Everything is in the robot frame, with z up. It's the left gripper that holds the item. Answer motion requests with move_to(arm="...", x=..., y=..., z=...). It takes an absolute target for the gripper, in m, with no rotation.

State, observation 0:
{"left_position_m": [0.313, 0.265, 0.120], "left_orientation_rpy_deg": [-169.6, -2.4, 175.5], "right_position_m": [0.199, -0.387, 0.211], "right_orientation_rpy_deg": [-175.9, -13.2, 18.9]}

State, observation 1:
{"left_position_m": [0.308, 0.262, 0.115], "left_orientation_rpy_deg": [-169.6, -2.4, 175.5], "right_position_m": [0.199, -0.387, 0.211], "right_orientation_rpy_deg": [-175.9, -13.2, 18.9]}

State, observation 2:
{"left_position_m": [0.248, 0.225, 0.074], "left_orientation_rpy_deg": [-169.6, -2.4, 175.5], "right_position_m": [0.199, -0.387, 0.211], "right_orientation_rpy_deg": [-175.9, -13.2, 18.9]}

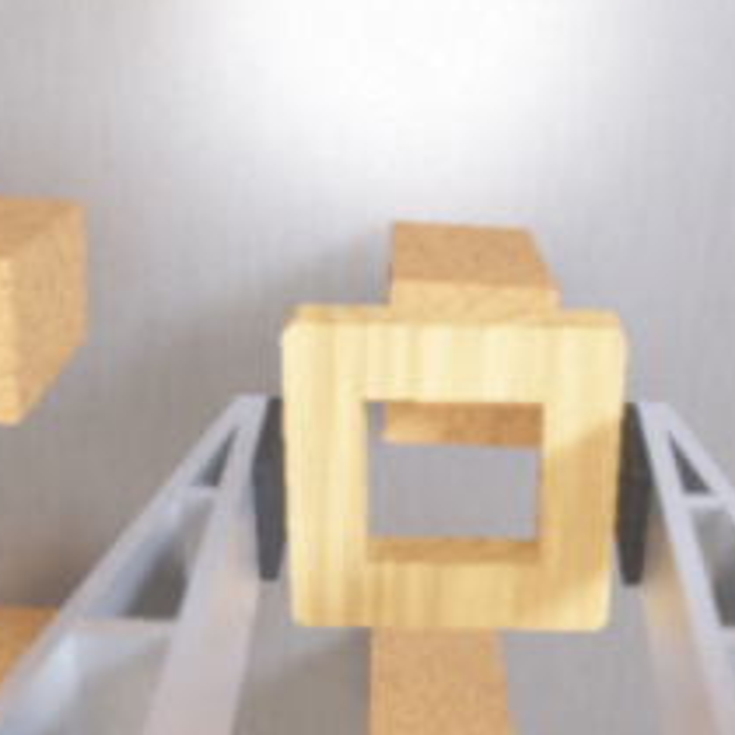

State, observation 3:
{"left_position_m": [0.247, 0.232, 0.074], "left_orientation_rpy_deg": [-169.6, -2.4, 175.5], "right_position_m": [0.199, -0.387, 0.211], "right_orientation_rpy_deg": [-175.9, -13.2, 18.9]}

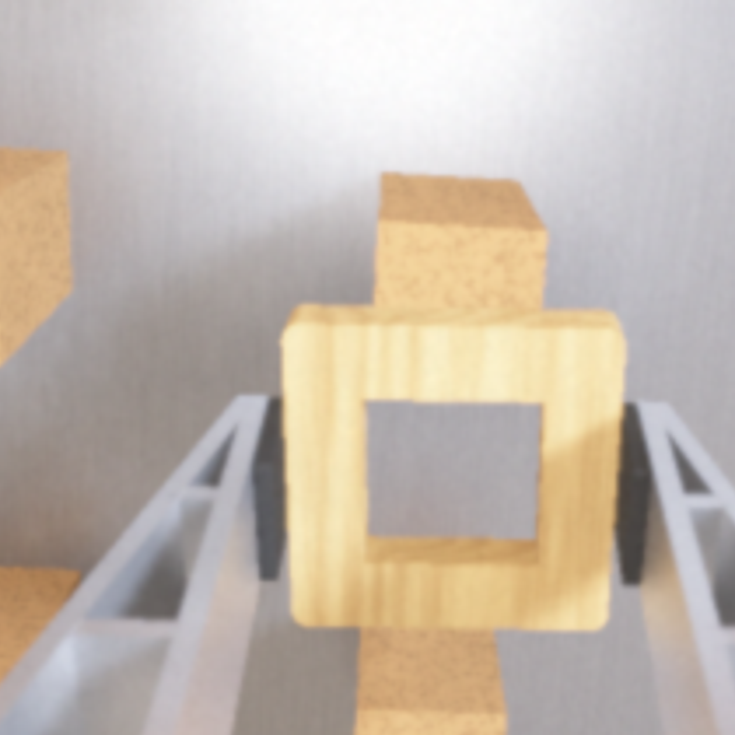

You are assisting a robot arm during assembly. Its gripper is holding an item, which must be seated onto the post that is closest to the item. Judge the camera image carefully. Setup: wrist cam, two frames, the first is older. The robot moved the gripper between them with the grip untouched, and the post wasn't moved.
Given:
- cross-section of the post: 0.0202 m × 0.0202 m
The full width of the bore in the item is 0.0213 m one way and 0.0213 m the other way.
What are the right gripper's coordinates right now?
[0.199, -0.387, 0.211]
